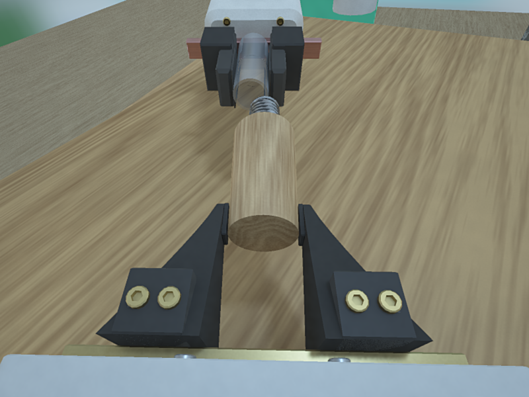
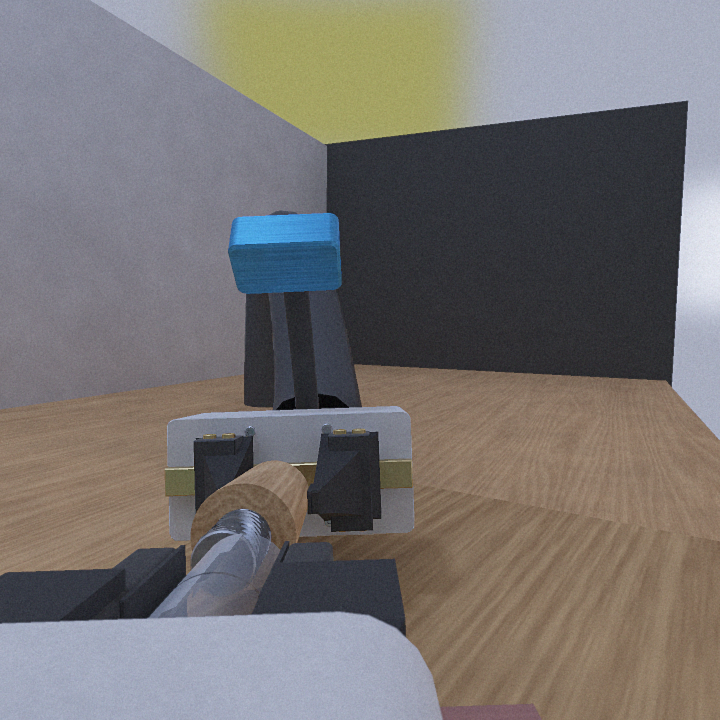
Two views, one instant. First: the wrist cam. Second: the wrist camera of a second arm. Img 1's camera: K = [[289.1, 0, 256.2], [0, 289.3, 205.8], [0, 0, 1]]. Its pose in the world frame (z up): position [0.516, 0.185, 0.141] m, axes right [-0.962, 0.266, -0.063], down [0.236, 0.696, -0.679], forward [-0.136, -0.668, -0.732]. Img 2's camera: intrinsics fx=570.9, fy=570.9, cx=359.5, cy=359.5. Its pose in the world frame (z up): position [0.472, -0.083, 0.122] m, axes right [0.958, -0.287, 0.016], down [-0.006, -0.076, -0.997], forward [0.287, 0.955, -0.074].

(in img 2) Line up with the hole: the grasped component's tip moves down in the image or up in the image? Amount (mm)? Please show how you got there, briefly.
Tip at [222, 564], hole at [244, 580]
Gap along the axis ≈ 12.0 mm
Pushed straight in, it lands at [208, 582]
Its miss has a component of 2.5 px down in the image
Scale that way ≈ 4.82 px/mm
Offset = 2.5 / 4.82 = 0.5 mm
=> Up, 0.5 mm

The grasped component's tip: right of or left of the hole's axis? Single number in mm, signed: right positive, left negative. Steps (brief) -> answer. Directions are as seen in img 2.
Tip at [222, 564], hole at [244, 580]
Gap along the axis ≈ 12.0 mm
Pushed straight in, it lands at [208, 582]
Its miss has a component of 36.4 px left
Scale that way ≈ 4.75 px/mm
Offset = 36.4 / 4.75 = 7.7 mm
=> -7.7
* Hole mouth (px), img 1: [250, 95]
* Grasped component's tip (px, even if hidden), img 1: [264, 108]
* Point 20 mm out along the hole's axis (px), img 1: [249, 117]
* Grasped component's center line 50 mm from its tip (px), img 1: [263, 180]
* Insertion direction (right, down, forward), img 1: [0.02, -0.80, 0.60]
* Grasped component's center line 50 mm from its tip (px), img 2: [261, 513]
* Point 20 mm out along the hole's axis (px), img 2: [261, 551]
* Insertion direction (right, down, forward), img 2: [-0.01, -0.03, -1.00]
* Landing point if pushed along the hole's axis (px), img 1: [264, 95]
